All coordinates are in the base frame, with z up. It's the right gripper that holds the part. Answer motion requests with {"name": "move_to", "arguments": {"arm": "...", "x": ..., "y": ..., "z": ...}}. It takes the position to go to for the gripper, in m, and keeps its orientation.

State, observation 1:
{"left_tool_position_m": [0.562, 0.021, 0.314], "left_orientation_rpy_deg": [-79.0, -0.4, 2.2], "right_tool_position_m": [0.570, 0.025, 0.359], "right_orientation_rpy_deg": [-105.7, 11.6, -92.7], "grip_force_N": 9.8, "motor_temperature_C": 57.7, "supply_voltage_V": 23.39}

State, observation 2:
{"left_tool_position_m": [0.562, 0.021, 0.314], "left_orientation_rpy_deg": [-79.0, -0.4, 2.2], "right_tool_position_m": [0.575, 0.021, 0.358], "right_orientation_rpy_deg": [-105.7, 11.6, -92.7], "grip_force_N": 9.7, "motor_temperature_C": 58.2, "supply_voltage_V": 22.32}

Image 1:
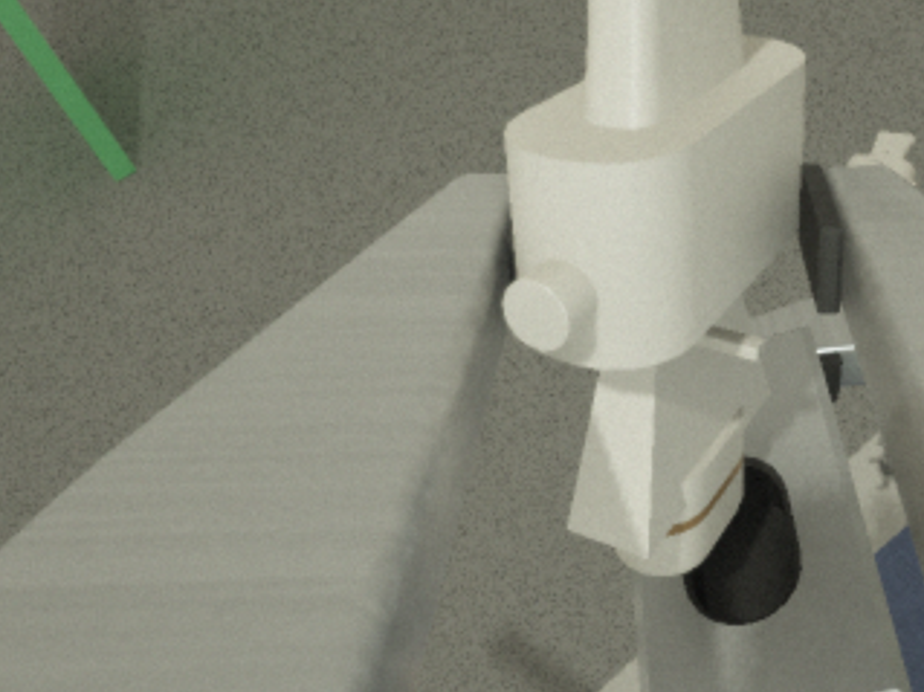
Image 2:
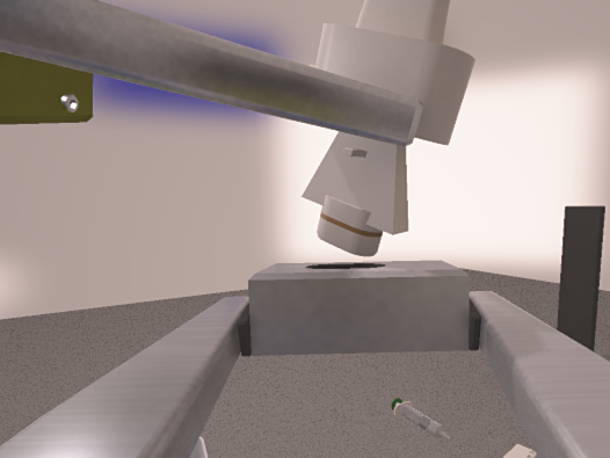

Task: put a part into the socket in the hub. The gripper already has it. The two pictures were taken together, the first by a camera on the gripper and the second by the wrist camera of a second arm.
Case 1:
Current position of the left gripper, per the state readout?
[0.562, 0.021, 0.314]

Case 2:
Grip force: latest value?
9.7 N
